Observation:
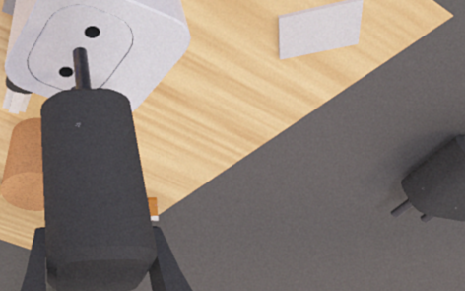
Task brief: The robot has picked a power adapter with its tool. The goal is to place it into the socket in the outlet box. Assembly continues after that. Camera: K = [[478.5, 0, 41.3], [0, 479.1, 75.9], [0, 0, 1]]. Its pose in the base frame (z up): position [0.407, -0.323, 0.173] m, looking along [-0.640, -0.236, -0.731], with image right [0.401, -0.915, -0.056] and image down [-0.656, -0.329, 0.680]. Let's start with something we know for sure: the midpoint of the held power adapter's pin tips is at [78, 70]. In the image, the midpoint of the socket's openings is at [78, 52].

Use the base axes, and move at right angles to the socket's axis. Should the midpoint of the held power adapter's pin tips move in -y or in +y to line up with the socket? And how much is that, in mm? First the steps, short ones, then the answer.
Move right ≈ 0.2 mm, along [0.45, -0.89, 0.00]
Move away from the camera ≈ 1.3 mm, along [-0.89, -0.45, 0.00]
y: 0.2 × -0.89 + 1.3 × -0.45 = -0.8 mm
Answer: -y, 0.8 mm
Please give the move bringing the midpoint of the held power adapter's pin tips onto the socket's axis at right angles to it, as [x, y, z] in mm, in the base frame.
[-1.0, -0.7, 0.0]
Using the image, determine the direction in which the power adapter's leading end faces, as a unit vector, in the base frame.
[0.12, 0.15, -0.98]
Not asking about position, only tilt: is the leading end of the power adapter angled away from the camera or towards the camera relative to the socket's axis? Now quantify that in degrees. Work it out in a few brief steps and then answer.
Leading end at [78, 70]
50 mm back along its center line: [94, 229]
If it were straight, that would be at [77, 213]
The difference has a component of 19.2 px away from the camera
At about 2.19 px/mm, that's 19.2 / 2.19 = 8.8 mm
Its tail end leans asin(8.8 / 50) = 10° that way, so its leading end points towards the camera
Answer: Towards, 10°
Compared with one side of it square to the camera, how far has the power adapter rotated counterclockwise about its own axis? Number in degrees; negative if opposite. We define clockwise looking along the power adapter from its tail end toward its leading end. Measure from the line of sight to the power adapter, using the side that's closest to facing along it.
-6
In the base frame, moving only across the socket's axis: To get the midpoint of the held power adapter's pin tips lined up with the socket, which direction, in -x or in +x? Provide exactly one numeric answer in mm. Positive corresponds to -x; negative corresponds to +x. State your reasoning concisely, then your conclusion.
Move right ≈ 0.2 mm, along [0.45, -0.89, 0.00]
Move away from the camera ≈ 1.3 mm, along [-0.89, -0.45, 0.00]
x: 0.2 × 0.45 + 1.3 × -0.89 = -1.1 mm
Answer: 1.1
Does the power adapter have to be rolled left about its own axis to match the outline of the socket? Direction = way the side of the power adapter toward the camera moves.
No
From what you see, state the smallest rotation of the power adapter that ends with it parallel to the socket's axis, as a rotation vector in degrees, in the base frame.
[-9, 7, 0]
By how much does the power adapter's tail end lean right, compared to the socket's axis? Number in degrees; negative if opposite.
5
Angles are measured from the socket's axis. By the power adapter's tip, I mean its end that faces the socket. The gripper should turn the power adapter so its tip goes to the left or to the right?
So the tip goes to the right.
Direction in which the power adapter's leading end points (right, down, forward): [-0.04, -0.80, 0.61]
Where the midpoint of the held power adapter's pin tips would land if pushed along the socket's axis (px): [78, 49]
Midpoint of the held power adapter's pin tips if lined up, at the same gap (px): [78, 73]
